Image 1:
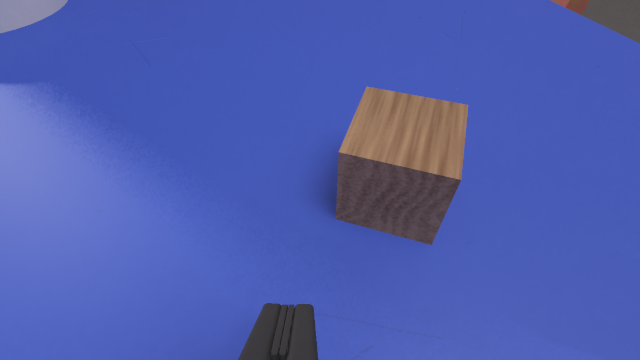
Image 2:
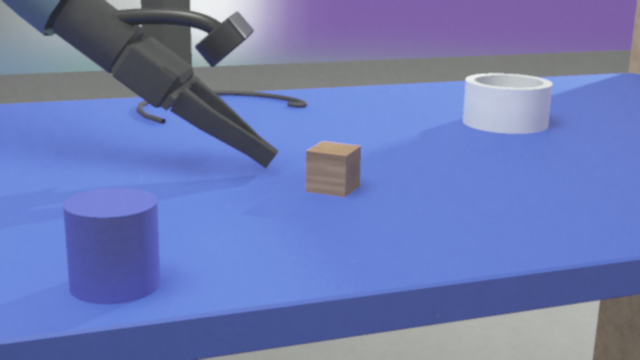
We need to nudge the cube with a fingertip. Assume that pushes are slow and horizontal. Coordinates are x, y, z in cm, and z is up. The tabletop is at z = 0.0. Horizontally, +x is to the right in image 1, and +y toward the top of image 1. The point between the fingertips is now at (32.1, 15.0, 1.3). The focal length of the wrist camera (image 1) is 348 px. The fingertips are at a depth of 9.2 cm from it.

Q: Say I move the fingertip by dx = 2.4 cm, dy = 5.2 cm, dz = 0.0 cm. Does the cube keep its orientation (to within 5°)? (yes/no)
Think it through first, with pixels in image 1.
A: The push goes from (288, 332) to (362, 182).
In image 1, it goes mostly up.
The center of mass is at (398, 165). Projected to the push's height, it's at (396, 173).
The push's line passes left of the center of mass.
Pushing up, left of the center of mass, turns it clockwise.
Answer: no

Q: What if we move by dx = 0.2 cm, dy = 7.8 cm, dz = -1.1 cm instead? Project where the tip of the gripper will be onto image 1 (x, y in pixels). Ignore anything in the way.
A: (305, 153)
